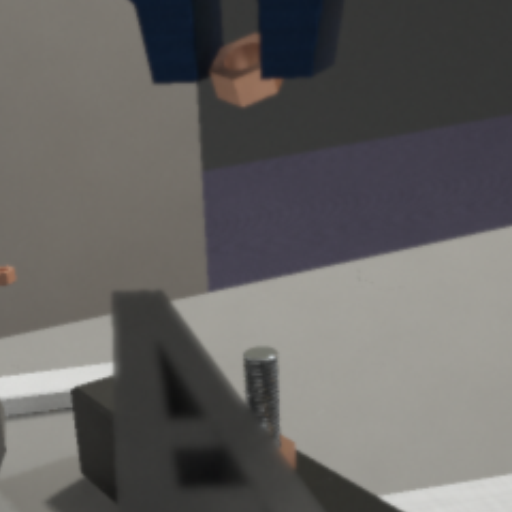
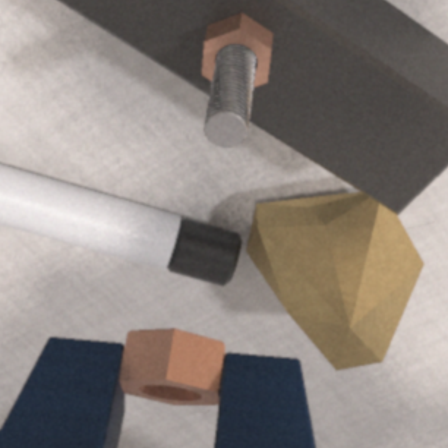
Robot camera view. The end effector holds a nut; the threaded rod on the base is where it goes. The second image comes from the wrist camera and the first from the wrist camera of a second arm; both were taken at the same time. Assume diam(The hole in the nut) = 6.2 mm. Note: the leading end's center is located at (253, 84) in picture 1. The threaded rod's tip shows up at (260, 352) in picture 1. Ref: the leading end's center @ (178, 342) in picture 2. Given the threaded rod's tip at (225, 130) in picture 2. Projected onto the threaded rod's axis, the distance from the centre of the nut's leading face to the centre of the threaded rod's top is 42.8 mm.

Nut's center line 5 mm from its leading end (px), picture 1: (244, 56)
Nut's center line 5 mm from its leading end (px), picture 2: (170, 392)
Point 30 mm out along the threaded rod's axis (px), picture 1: (254, 173)
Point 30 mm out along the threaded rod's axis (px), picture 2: (202, 282)
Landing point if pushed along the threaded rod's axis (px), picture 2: (218, 109)
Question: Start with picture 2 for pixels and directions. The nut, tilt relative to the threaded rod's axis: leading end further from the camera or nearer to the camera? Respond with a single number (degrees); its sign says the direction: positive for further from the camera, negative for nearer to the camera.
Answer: -30
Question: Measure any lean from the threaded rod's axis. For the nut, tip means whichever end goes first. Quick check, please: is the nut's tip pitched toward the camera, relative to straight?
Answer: Yes
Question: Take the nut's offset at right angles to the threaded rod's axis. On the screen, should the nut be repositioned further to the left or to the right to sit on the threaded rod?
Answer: It should be repositioned further to the right.
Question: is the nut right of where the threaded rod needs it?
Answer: no
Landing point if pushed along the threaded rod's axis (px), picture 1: (261, 344)
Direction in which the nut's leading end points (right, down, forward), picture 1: [0.38, 0.58, 0.72]
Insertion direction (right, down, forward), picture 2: [0.03, -0.58, 0.81]
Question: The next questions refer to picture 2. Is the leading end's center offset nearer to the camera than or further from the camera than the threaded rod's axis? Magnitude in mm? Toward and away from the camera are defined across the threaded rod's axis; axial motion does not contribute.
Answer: 3.2 mm nearer
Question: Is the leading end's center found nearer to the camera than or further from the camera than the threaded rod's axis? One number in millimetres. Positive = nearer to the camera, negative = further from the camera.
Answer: 3.2
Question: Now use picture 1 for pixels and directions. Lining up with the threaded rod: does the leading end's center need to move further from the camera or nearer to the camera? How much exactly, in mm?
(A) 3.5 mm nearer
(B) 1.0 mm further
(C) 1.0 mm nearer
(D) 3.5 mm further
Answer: A
